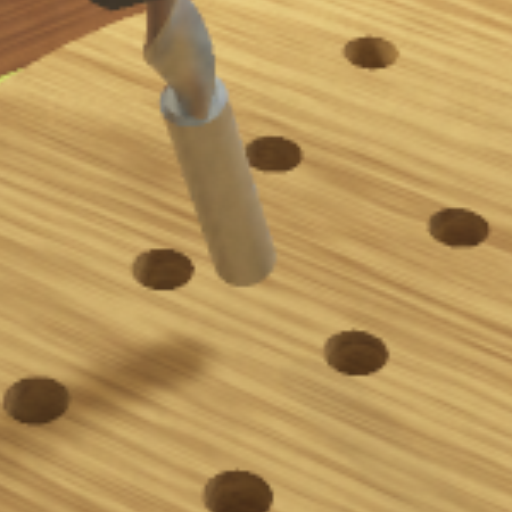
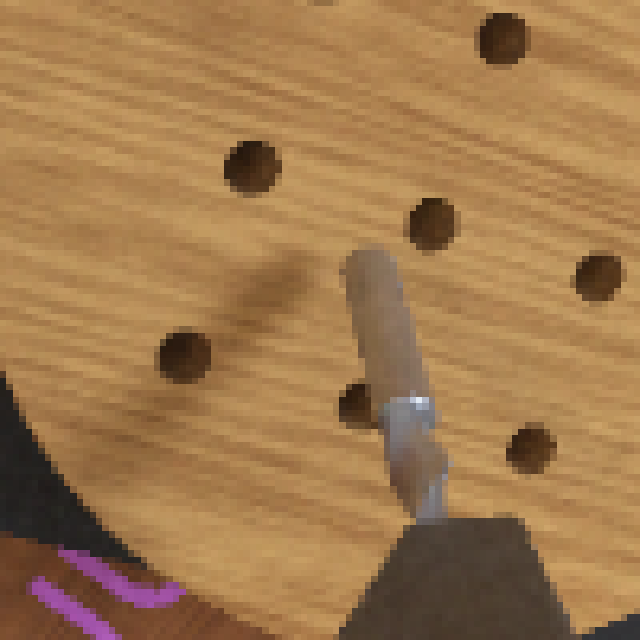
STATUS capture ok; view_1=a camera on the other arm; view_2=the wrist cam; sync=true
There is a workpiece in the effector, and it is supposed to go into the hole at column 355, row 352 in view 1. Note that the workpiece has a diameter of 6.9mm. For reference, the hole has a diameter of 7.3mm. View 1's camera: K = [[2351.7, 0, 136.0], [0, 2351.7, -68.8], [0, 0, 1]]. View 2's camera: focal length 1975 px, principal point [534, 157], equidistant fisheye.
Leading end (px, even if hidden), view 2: [367, 266]
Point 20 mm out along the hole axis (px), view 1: [365, 213]
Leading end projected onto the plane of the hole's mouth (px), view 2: [339, 240]
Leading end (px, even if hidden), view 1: [246, 263]
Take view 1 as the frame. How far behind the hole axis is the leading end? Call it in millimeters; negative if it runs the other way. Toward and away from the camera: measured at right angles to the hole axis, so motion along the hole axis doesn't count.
0
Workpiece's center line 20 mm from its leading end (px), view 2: [392, 364]
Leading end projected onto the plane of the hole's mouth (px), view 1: [243, 343]
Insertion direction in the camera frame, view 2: [-0.38, -0.22, 0.90]
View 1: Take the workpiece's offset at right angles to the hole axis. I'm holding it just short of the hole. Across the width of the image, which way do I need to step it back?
To the right.
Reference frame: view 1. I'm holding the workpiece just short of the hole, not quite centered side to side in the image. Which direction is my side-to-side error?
Leftward.
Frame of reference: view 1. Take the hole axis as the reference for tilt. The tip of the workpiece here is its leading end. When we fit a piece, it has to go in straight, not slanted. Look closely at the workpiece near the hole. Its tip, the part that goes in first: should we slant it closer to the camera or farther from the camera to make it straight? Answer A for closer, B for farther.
A
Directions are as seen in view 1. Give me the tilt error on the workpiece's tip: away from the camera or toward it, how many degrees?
Away from the camera, 16.7°
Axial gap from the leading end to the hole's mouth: 12 mm
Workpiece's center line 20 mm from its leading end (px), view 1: [212, 157]
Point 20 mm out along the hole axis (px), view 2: [488, 267]
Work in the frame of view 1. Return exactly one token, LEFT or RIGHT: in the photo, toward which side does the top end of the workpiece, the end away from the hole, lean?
LEFT
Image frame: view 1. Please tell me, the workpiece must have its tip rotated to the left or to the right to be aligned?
To the left.
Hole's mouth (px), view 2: [432, 225]
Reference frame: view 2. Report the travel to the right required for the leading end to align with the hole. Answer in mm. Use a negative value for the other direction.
13
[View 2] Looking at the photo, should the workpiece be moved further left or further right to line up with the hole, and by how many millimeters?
Further right, 13 mm
